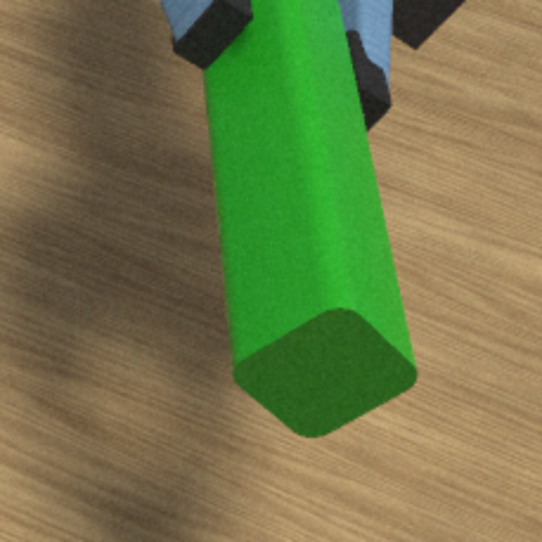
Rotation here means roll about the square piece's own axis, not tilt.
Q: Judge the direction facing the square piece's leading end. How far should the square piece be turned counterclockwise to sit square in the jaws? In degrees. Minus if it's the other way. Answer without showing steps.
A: 14
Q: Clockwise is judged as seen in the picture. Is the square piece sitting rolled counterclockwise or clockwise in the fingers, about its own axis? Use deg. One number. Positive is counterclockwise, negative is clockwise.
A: -14
